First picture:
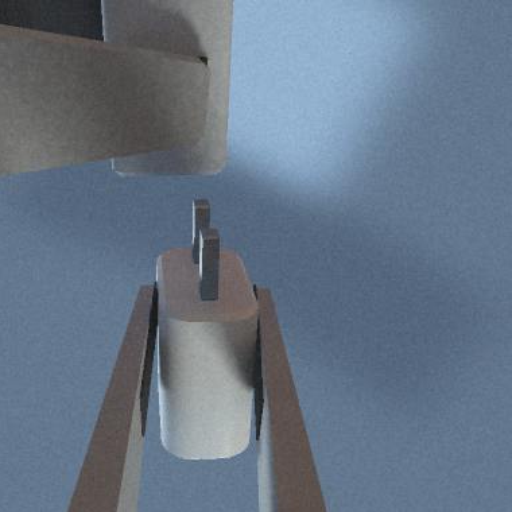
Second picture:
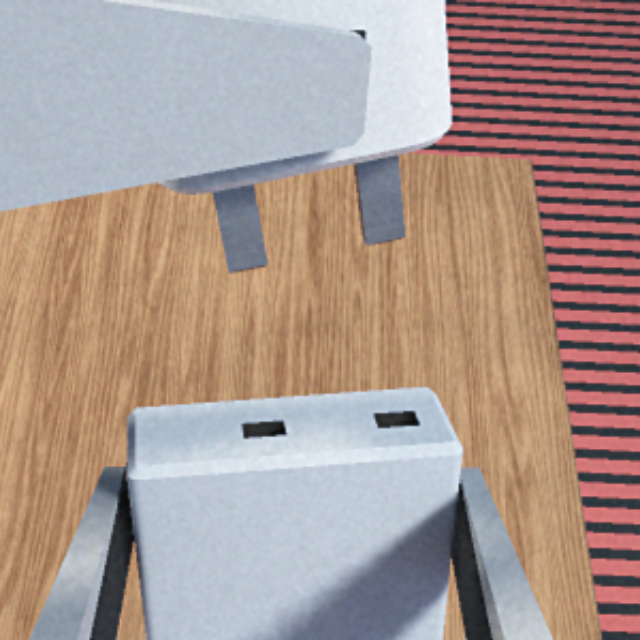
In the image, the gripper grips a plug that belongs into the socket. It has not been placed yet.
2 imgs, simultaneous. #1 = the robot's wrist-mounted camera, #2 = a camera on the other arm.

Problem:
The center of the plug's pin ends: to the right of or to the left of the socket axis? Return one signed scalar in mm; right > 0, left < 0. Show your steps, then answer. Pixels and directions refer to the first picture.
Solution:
Tip at (205, 216), socket at (159, 115)
Gap along the axis ≈ 25.1 mm
Pushed straight in, it lands at (208, 116)
Its miss has a component of 49.2 px right
Scale that way ≈ 4.45 px/mm
Offset = 49.2 / 4.45 = 11.1 mm
Answer: 11.1

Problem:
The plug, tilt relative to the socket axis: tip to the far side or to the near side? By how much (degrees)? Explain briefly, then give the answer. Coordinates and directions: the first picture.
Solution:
Tip at (205, 216)
50 mm back along its center line: (201, 384)
If it were straight, that would be at (201, 368)
The difference has a component of 17.3 px to the near side
At about 2.33 px/mm, that's 17.3 / 2.33 = 7.4 mm
Its back end leans asin(7.4 / 50) = 9° that way, so its tip points to the far side
Answer: 9° to the far side

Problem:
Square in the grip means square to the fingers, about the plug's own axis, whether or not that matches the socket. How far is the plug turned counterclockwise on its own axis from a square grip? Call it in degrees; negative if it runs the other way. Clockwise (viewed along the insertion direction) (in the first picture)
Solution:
-6
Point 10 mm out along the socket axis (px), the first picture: (159, 157)
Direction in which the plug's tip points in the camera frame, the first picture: [0.01, -0.88, -0.47]
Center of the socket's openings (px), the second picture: (330, 424)
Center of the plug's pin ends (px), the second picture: (315, 252)
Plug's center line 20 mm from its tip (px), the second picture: (297, 125)
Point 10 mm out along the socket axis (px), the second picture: (331, 370)
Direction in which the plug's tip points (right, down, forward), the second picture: [0.16, 0.79, 0.60]
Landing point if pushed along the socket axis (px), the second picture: (314, 392)

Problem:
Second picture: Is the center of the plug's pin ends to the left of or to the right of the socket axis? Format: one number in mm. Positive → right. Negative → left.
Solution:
-2.7

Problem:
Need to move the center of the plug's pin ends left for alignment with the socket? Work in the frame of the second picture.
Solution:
No
